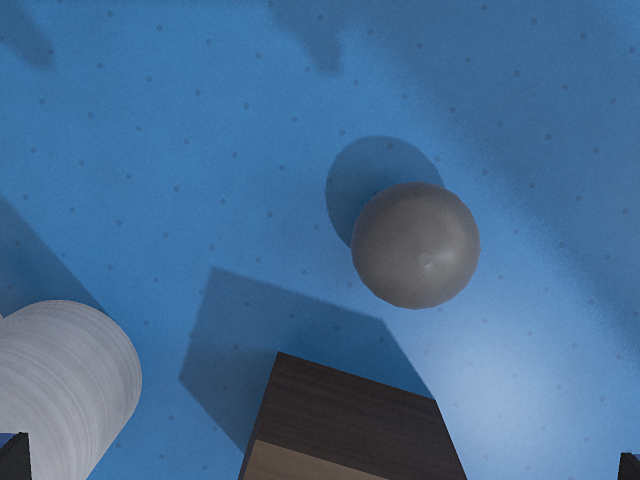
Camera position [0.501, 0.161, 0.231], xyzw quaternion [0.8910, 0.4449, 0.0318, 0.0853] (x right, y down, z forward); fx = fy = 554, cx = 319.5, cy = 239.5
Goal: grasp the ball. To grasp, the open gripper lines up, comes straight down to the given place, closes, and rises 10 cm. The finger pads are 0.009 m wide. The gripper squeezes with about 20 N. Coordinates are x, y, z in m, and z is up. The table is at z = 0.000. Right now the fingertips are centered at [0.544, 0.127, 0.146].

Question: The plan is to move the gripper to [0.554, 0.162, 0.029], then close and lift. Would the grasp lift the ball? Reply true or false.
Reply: true

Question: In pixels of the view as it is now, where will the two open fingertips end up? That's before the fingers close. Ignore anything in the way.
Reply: [286, 249] and [551, 256]

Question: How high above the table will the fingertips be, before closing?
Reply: 0.029 m

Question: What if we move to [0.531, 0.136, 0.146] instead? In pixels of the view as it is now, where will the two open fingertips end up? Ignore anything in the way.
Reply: [16, 369] and [619, 388]
